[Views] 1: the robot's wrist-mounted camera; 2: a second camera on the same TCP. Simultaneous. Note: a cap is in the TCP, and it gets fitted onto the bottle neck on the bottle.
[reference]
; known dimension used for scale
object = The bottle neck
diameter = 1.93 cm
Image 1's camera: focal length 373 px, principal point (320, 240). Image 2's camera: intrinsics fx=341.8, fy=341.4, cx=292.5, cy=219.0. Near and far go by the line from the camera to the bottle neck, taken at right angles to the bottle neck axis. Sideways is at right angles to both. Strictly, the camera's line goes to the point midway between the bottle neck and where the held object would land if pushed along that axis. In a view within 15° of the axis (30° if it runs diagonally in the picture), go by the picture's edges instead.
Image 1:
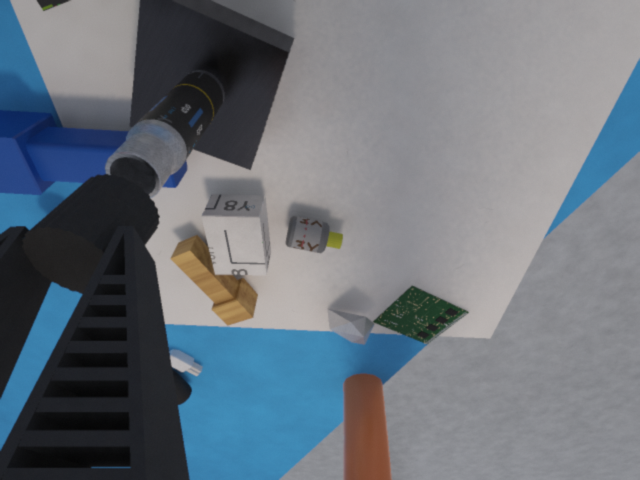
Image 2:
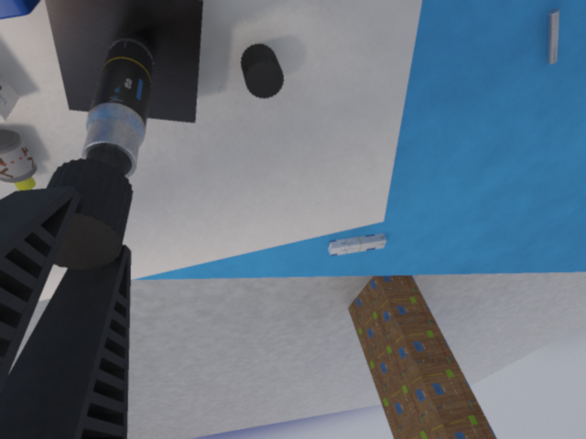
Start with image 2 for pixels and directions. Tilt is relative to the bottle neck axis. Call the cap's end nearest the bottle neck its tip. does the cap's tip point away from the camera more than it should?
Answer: yes
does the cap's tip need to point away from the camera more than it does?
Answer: no
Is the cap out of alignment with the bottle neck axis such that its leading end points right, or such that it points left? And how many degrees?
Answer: 3° right
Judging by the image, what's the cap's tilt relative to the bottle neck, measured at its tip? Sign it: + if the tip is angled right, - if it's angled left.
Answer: 3°
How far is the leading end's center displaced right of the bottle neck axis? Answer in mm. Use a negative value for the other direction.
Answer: -3.1
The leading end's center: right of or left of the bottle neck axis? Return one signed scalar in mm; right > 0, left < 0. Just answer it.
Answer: -3.1
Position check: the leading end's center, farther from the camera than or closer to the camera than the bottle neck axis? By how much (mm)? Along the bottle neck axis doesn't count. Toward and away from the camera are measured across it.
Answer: 2.7 mm farther
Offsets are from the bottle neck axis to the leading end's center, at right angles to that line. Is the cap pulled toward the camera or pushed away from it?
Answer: pushed
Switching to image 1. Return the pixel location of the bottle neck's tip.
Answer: (133, 177)
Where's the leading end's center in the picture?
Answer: (121, 207)
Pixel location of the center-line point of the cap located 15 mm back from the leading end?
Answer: (95, 236)
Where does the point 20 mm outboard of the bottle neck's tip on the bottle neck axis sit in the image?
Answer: (106, 209)
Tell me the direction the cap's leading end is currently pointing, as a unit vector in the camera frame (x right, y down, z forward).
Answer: [0.11, -0.64, 0.76]
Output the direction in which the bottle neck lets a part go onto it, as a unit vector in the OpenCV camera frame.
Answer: [0.03, -0.63, 0.77]
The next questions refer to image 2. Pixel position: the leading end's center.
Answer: (94, 188)
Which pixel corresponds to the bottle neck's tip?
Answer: (109, 162)
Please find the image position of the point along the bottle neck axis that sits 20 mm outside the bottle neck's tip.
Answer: (102, 198)
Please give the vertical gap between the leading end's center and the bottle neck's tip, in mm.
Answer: 13.2
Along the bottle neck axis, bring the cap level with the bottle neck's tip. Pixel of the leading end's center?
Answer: (99, 165)
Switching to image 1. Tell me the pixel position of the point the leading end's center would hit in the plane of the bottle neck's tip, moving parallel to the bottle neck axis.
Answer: (137, 187)
